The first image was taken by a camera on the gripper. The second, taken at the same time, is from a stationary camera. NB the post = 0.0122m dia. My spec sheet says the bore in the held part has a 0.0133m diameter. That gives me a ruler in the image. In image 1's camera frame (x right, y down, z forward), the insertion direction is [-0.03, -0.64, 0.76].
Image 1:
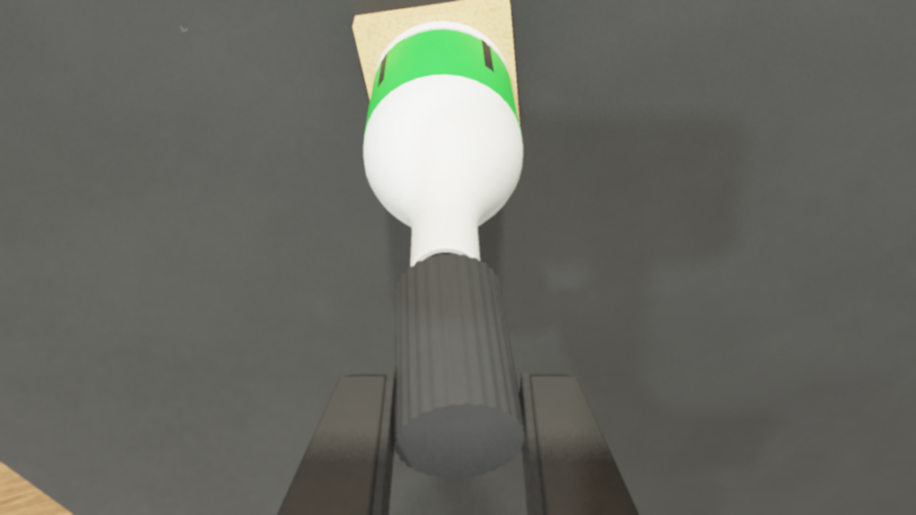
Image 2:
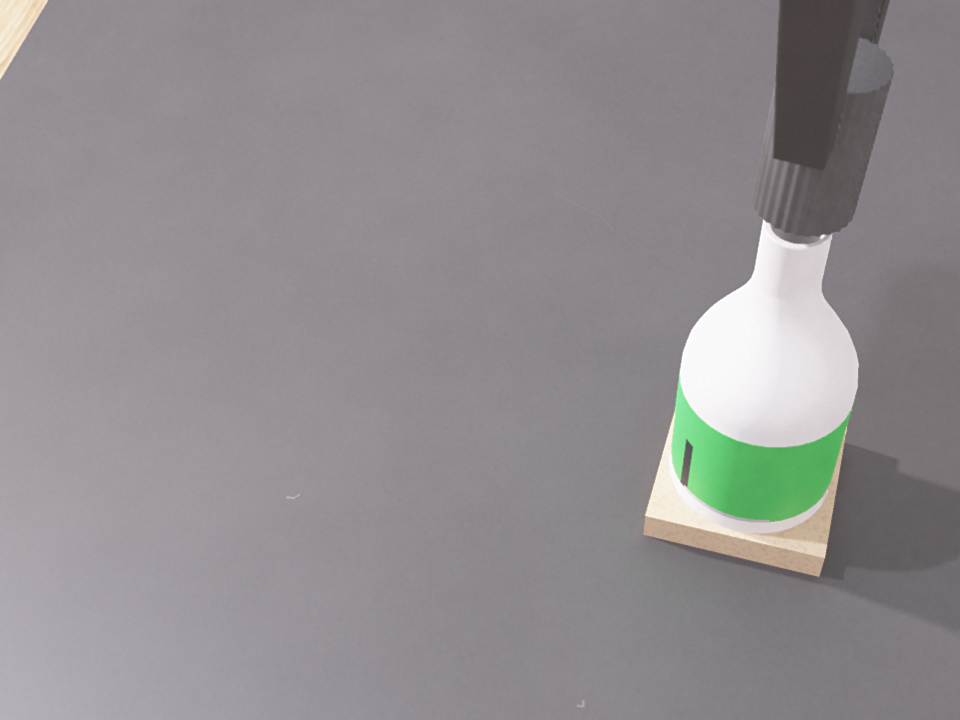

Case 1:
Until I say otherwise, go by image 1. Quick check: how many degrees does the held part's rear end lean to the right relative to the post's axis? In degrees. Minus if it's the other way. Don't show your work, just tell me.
2
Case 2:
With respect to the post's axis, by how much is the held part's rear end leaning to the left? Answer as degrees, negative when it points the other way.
-2
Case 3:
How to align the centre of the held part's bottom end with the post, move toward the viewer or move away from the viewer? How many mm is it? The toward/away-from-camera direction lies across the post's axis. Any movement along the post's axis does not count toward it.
0.0 mm
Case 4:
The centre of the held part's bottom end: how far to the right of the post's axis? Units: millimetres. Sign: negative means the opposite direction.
0.4
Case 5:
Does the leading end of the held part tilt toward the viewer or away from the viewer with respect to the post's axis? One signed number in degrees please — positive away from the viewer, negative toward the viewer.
-1
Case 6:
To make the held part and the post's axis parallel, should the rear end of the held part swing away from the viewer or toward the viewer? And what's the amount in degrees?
1 degree toward
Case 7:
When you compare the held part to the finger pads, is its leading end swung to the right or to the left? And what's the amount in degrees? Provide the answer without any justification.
4 degrees left
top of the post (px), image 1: [445, 274]
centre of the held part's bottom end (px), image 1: [448, 293]
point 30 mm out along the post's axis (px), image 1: [448, 418]
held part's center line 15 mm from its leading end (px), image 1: [453, 363]
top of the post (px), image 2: [798, 225]
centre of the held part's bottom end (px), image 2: [803, 203]
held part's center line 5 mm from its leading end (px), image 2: [808, 181]
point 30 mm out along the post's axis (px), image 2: [826, 85]
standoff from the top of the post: 4.7 mm
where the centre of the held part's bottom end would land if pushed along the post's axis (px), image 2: [798, 224]
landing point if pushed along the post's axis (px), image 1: [447, 274]
